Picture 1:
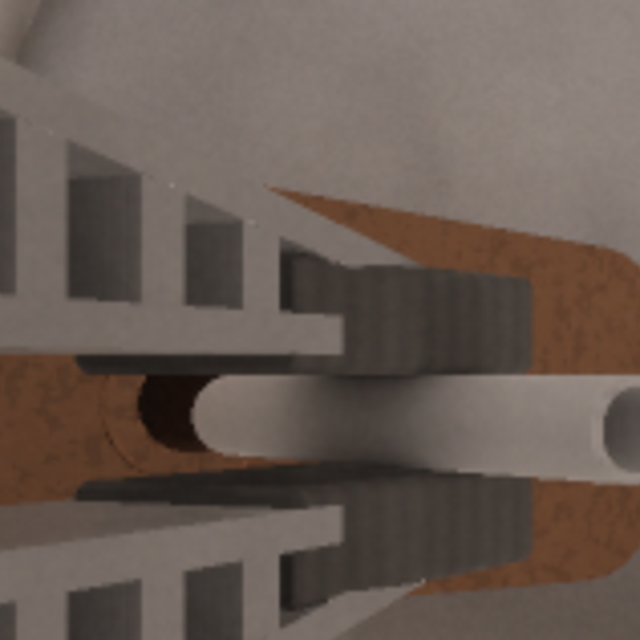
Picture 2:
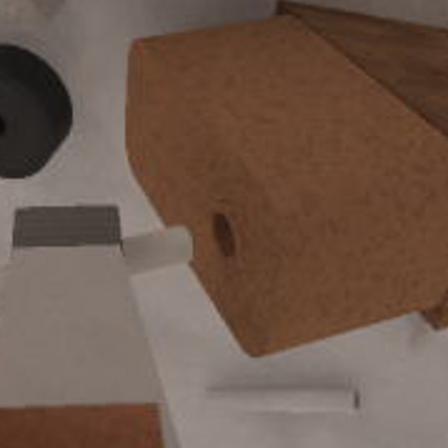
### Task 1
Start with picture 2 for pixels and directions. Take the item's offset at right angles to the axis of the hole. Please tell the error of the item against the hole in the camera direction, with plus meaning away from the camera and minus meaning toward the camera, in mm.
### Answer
-1.0 mm
